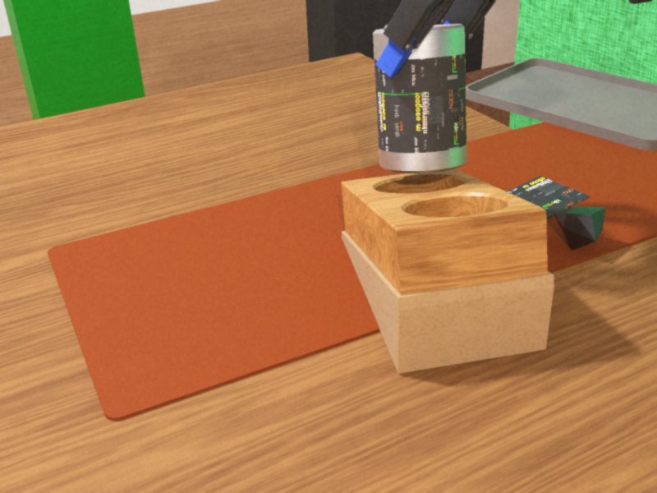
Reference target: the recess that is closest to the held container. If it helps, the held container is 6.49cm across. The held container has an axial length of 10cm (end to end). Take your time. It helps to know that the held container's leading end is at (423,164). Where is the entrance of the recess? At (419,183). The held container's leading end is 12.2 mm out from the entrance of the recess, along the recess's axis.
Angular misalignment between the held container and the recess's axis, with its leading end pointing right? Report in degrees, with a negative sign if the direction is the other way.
-1.5
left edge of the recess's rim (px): (375,186)
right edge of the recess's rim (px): (464,180)
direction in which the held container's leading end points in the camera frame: [0.07, 0.96, 0.29]
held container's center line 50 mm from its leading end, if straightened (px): (419,97)

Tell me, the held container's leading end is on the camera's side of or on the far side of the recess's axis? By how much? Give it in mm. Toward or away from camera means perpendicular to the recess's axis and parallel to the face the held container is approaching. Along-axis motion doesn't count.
Hard to tell from this view: somewhere between 4.0 mm to the camera's side and 13.0 mm to the far side. I'd look again from closer, or from another side.
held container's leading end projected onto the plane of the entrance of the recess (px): (424,180)
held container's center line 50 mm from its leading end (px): (420,97)

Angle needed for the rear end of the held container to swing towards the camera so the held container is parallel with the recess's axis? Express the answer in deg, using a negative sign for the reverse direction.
-1.4

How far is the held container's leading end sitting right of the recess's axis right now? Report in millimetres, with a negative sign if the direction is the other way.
3.7

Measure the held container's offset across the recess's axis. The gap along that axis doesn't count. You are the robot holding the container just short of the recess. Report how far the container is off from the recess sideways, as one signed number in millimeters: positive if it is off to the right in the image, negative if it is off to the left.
+3.7 mm
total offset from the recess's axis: 9.3 mm
